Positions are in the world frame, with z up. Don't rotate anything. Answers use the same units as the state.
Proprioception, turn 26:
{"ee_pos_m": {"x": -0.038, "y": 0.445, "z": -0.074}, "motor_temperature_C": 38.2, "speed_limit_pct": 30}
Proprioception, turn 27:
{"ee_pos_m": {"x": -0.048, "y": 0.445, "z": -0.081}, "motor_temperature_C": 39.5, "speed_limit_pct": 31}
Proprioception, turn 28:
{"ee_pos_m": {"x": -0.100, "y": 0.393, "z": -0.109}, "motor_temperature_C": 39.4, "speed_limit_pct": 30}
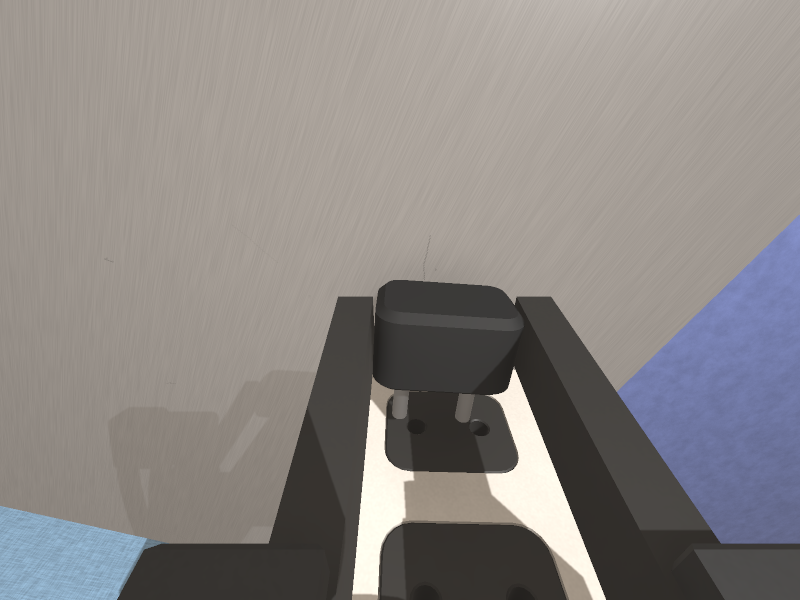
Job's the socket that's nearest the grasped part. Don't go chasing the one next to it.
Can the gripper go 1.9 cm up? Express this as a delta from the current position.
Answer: {"x": 0.000, "y": 0.000, "z": 0.019}
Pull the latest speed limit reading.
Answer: 30%
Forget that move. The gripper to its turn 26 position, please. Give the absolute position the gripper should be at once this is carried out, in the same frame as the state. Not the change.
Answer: {"x": -0.038, "y": 0.445, "z": -0.074}
